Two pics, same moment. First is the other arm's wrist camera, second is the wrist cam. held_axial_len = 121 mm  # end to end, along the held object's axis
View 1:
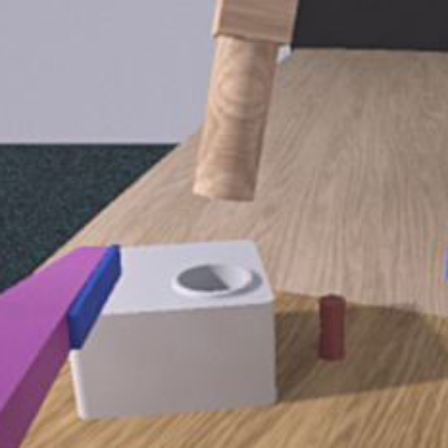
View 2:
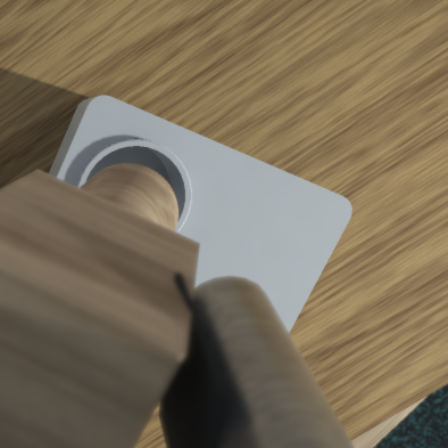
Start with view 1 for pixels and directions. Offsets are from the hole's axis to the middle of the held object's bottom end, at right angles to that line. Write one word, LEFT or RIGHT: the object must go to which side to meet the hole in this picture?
LEFT
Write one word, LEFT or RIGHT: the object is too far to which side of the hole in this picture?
RIGHT
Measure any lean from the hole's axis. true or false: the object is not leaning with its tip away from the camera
true
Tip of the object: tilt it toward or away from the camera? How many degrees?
Away, 9°
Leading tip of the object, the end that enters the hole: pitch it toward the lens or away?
Away
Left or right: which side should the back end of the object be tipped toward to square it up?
Left
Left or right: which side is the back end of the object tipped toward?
Right
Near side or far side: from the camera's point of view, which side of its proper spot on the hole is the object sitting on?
Far side
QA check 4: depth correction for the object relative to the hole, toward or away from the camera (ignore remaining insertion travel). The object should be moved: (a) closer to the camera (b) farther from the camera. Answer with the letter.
a
